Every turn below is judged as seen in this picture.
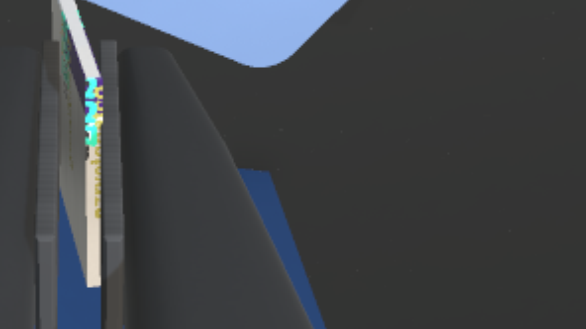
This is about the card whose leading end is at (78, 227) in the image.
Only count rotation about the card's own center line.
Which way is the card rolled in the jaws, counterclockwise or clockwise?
counterclockwise
